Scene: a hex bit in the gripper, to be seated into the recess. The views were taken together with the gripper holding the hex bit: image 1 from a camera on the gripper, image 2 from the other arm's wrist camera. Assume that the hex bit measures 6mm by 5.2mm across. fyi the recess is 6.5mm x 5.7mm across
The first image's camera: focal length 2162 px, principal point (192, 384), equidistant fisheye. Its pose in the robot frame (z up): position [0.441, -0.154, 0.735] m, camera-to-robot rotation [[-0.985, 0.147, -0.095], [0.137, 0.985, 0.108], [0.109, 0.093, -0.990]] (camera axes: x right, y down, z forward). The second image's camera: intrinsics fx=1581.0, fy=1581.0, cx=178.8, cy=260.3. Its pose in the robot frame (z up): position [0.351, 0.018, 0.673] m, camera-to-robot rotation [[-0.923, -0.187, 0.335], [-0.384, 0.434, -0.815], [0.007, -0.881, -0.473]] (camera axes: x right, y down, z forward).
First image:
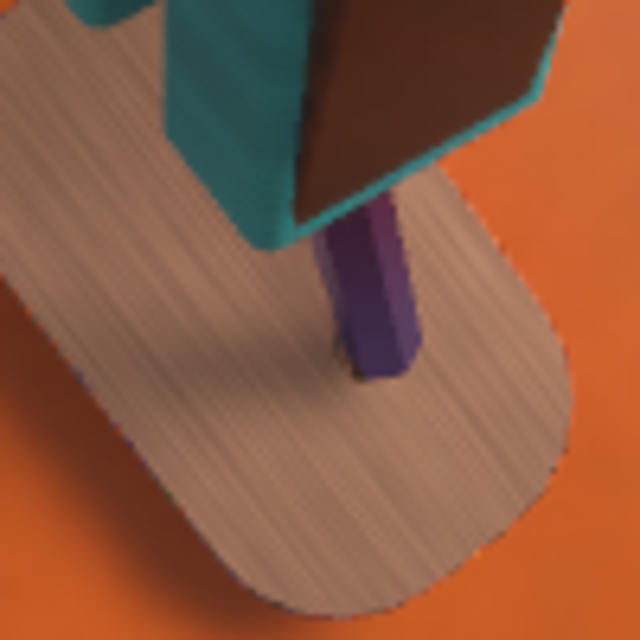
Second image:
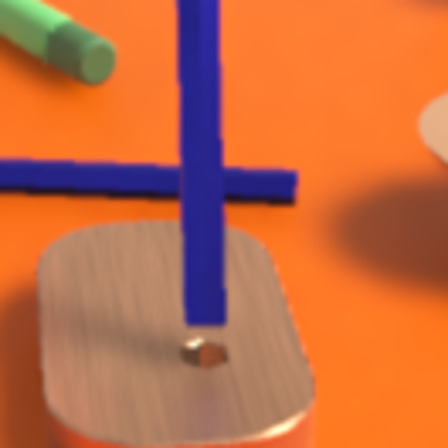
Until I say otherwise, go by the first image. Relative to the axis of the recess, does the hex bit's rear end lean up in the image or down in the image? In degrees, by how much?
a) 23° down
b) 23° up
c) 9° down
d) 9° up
b
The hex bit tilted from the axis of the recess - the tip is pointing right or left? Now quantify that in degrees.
right, 15°
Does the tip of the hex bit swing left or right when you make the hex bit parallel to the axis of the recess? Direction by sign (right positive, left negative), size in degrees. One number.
-15
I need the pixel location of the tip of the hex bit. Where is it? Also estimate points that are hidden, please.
(383, 346)
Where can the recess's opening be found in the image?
(373, 342)
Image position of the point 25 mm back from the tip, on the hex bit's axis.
(352, 223)
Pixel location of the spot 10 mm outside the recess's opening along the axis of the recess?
(399, 352)
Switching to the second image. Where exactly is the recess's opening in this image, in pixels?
(204, 354)
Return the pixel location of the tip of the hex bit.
(204, 326)
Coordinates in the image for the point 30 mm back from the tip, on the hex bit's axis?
(199, 81)
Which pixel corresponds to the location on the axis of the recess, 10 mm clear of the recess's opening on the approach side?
(205, 283)
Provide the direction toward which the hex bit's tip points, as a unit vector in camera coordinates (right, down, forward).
[0.02, 1.00, 0.00]
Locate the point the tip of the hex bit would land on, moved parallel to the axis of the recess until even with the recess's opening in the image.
(204, 354)
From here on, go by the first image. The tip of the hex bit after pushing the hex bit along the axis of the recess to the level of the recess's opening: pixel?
(373, 342)
